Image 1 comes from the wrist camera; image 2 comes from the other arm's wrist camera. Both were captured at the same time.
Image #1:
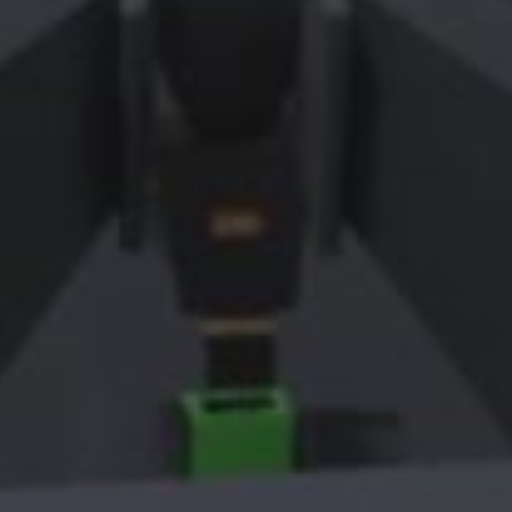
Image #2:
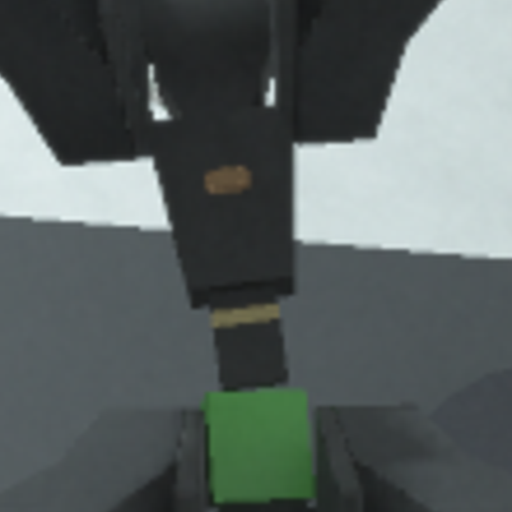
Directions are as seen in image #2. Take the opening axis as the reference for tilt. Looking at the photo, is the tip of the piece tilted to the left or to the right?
To the right.
